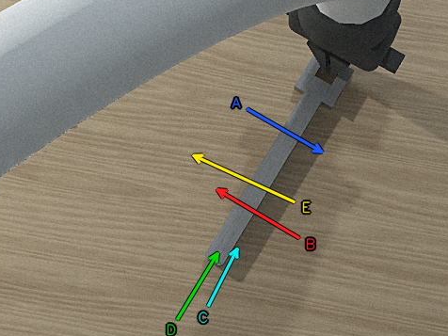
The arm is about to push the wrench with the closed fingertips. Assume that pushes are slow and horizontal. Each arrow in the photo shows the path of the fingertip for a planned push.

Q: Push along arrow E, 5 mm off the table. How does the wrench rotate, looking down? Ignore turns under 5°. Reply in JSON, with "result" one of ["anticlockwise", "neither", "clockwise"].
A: {"result": "clockwise"}

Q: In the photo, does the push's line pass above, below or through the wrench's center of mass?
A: Below it

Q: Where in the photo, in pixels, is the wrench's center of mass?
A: (281, 149)

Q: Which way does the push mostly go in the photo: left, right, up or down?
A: left
